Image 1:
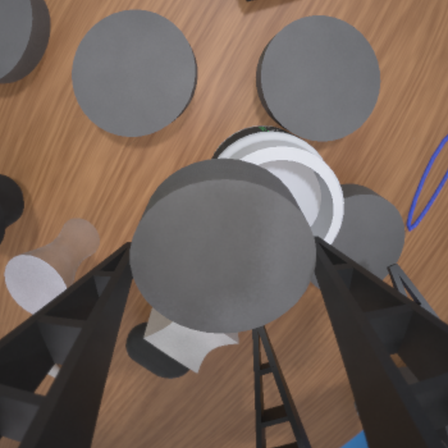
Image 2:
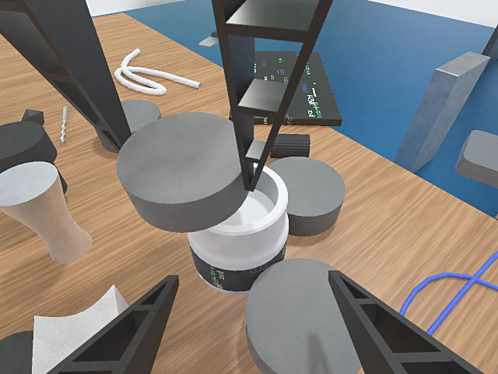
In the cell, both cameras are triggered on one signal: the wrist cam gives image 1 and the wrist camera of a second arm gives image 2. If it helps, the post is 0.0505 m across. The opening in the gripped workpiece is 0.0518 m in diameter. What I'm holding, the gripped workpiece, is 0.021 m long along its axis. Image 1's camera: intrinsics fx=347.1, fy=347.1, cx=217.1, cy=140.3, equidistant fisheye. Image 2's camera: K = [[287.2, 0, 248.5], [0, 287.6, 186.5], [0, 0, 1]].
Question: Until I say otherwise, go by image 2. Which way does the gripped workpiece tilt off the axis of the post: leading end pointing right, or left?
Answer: Right
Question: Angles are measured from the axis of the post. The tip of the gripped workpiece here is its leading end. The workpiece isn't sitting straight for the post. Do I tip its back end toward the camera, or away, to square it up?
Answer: Away
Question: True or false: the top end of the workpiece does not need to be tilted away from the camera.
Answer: False
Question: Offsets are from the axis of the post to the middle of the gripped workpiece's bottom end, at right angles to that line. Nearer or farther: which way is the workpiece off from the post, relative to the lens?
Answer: Farther
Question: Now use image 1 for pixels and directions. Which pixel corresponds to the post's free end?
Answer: (279, 215)
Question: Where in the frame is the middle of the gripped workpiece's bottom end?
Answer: (222, 235)
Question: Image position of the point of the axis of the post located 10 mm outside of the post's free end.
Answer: (284, 226)
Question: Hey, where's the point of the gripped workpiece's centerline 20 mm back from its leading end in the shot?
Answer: (223, 266)
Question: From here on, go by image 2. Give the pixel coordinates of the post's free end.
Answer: (236, 191)
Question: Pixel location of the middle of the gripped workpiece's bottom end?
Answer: (192, 182)
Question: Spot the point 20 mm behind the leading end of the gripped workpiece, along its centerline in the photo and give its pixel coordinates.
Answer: (183, 152)
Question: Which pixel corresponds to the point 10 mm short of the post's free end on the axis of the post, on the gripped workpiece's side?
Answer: (235, 176)
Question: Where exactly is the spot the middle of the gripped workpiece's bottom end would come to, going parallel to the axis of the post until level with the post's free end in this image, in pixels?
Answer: (193, 188)
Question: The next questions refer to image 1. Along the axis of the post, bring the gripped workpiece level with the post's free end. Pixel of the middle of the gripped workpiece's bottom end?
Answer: (222, 230)
